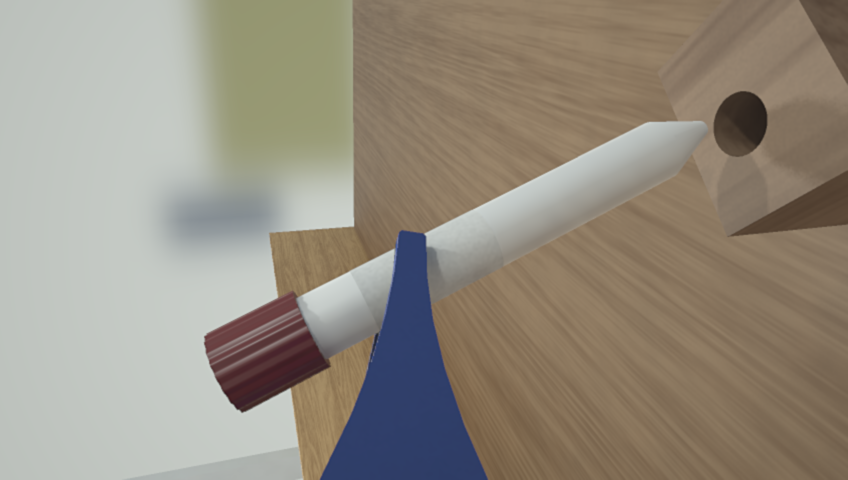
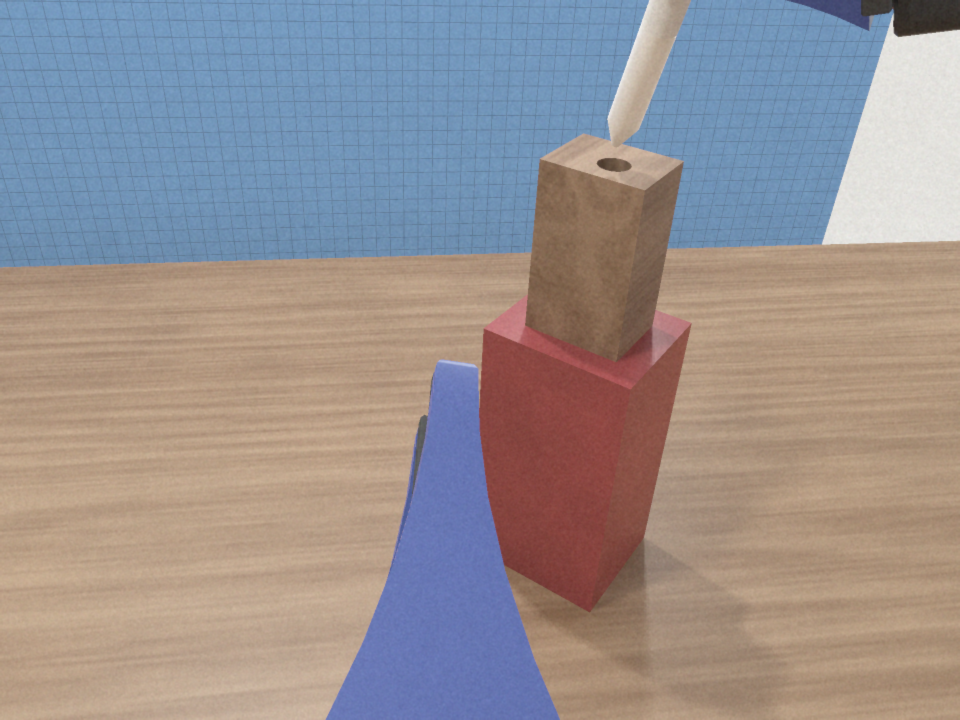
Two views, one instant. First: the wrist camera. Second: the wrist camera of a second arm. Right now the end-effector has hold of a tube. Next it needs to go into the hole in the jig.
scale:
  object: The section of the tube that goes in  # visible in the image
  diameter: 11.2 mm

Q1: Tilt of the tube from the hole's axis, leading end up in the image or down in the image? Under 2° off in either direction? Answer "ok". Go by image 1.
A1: up
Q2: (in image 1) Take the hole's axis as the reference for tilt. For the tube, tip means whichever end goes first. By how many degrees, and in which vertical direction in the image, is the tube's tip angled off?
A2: 22° up
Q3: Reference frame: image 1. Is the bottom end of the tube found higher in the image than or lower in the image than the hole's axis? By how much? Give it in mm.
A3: lower, 0.5 mm
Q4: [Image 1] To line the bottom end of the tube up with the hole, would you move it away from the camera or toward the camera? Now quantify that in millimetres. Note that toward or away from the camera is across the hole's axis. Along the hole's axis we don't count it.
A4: toward, 1.0 mm
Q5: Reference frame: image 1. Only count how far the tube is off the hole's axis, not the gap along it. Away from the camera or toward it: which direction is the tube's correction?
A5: Toward the camera.
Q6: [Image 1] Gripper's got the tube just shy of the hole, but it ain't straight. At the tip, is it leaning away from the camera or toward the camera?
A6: Toward
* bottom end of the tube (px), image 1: [702, 128]
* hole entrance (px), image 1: [739, 124]
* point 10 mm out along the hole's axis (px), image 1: [696, 125]
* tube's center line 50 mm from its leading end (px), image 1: [472, 245]
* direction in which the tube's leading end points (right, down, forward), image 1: [0.88, -0.44, 0.17]
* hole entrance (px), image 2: [614, 164]
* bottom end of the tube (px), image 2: [615, 144]
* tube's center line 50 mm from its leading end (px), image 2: [663, 18]
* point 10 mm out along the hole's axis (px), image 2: [618, 137]
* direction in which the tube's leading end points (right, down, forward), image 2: [-0.15, 0.53, 0.83]
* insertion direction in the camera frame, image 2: [-0.04, 0.81, 0.58]
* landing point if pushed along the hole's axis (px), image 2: [612, 165]
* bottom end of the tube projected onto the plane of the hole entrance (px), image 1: [734, 127]
